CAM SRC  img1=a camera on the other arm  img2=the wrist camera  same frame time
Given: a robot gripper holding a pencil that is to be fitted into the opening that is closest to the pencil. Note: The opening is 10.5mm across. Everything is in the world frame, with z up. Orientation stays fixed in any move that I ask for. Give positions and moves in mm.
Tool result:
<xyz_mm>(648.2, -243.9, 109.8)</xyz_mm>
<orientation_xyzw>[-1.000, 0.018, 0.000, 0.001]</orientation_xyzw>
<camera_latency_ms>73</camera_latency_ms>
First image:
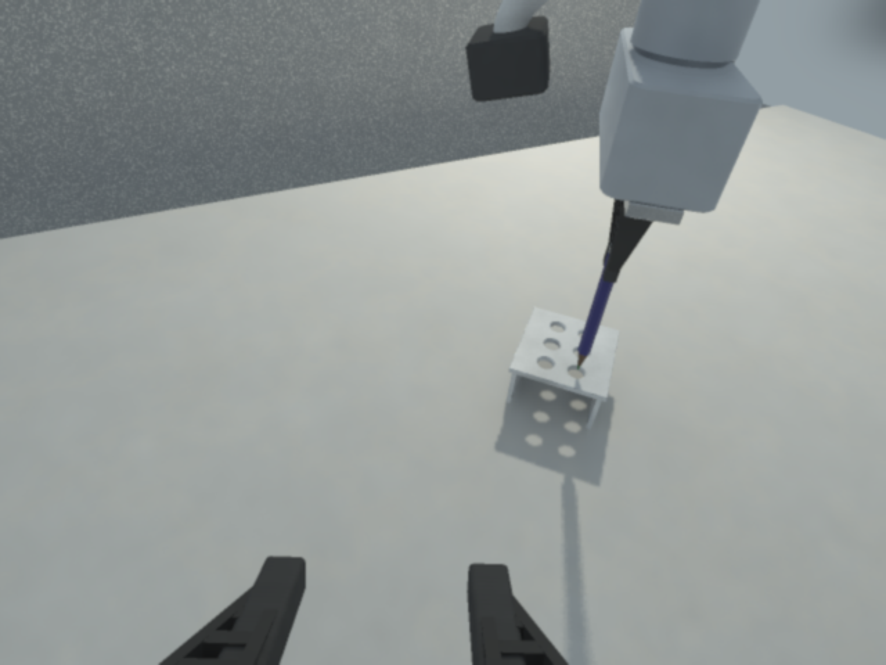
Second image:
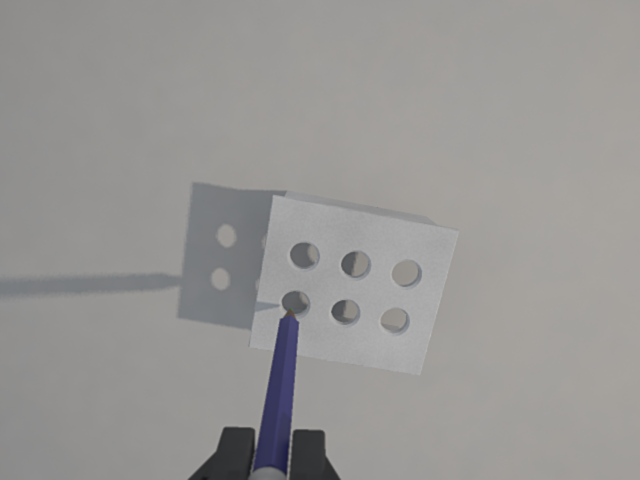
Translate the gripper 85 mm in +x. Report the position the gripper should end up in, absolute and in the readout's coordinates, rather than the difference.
(733.2, -243.9, 109.8)
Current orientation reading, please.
[-1.000, 0.018, 0.000, 0.001]
